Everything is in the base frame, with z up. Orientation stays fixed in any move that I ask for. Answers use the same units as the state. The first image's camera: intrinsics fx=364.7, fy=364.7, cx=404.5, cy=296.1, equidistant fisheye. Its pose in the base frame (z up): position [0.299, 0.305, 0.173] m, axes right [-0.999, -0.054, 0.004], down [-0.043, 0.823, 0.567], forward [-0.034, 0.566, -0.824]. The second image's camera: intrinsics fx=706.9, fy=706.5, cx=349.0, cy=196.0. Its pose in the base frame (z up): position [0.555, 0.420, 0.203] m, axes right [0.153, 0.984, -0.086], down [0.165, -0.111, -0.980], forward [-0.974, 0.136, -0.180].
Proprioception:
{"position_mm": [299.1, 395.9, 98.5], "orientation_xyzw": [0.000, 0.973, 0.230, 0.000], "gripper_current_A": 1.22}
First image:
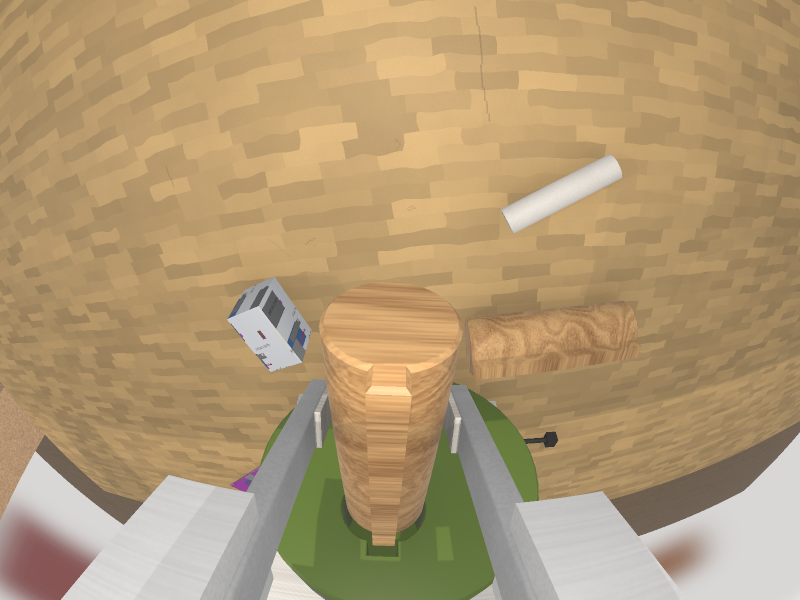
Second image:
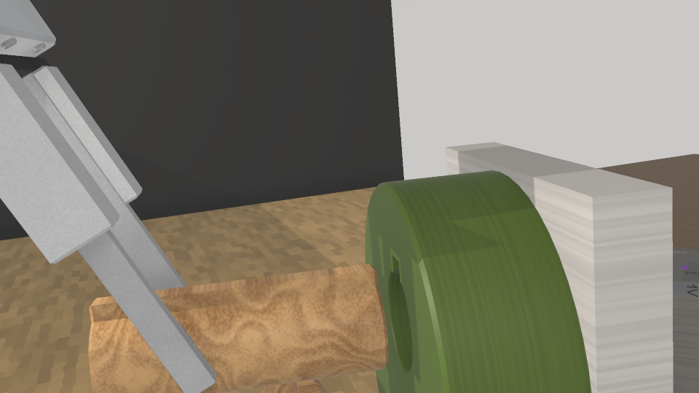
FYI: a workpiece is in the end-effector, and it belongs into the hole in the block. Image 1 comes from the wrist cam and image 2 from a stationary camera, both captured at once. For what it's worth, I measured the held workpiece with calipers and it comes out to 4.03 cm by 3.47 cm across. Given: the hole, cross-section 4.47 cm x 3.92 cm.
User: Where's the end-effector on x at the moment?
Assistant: 299.1 mm
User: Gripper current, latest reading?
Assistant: 1.22 A
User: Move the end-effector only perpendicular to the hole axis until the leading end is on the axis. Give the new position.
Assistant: [299.6, 395.9, 98.5]
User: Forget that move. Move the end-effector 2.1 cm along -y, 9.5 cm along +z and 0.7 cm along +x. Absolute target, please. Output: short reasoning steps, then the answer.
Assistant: Now at [299.1, 395.9, 98.5]
Move by [7.0, -21.0, 95.0]
x: 299.1 + 7.0 = 306.1
y: 395.9 - 21.0 = 374.9
z: 98.5 + 95.0 = 193.5
Answer: [306.1, 374.9, 193.5]
